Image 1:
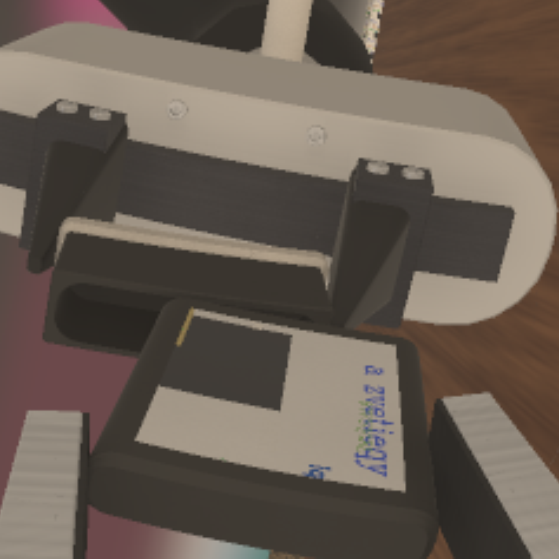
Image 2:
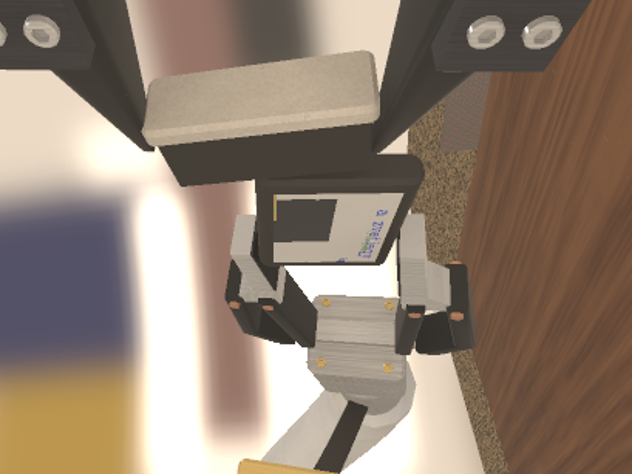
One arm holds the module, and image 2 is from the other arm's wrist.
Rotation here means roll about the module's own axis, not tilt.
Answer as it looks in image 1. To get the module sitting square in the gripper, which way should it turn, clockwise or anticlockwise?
anticlockwise
